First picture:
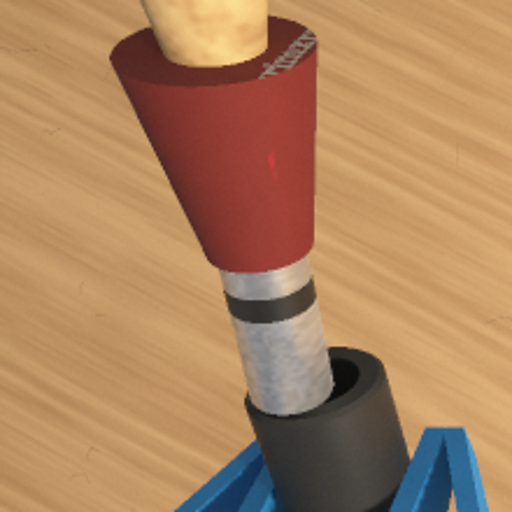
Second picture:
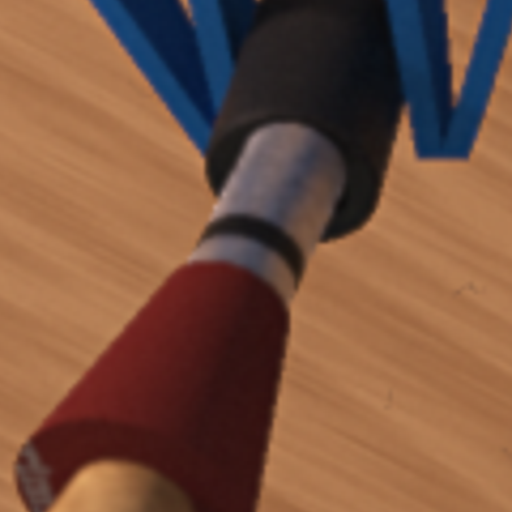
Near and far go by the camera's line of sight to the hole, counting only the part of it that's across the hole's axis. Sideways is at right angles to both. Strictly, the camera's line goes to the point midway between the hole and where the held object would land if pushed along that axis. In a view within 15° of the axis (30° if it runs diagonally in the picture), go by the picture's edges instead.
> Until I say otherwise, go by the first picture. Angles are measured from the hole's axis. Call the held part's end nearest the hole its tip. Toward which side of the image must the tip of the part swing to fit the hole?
Right
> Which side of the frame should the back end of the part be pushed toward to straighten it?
Left
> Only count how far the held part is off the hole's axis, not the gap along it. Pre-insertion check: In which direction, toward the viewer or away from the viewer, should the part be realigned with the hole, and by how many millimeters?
Away from the viewer, 1.3 mm
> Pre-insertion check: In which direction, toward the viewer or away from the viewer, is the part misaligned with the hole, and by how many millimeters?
Toward the viewer, 1.3 mm
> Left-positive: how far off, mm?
1.8 mm
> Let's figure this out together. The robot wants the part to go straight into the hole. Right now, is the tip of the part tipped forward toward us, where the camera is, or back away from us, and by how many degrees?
Back away from us, 4 degrees.
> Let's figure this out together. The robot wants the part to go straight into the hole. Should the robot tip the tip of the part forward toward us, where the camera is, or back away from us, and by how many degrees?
Forward toward us, 4 degrees.
